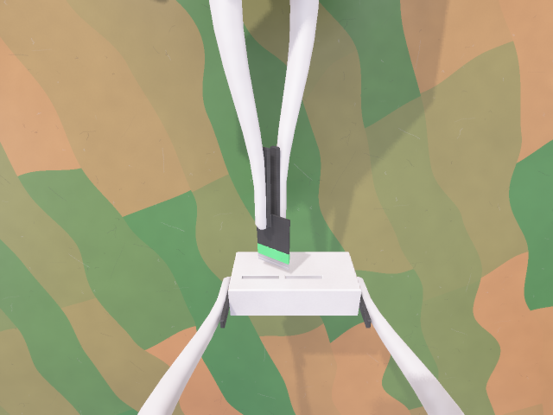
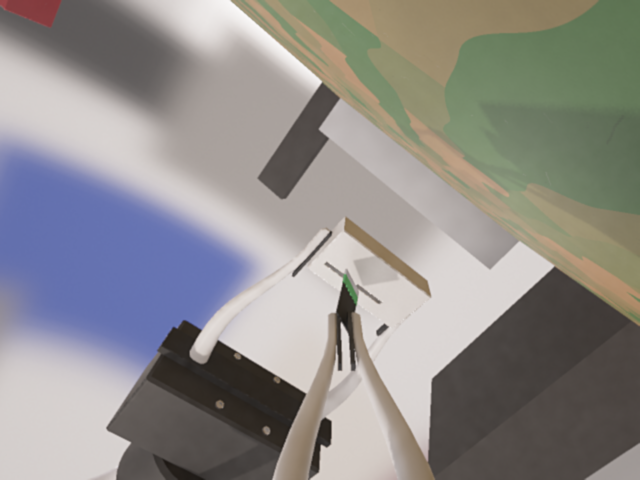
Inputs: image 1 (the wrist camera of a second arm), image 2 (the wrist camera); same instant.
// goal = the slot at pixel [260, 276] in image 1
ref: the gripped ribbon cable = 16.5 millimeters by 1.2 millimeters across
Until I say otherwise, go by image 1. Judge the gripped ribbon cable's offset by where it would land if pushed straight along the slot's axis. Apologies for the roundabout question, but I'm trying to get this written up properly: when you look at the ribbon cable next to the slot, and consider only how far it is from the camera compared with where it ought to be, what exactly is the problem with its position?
It's too far from the camera
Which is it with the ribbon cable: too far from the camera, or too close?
Too far from the camera, 3.3 mm.
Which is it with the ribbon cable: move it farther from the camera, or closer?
Move it closer to the camera, 3.3 mm.
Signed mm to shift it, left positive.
6.6 mm
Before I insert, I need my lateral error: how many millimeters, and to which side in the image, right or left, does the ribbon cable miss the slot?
6.6 mm, right
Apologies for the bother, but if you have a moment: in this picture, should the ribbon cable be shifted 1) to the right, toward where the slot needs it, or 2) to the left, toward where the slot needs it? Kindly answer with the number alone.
2
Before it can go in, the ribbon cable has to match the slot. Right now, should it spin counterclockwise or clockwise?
counterclockwise
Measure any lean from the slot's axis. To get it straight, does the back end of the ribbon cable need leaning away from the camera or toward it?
Away from the camera
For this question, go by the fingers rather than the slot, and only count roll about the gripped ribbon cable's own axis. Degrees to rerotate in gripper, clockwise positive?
+24°
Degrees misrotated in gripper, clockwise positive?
-24°
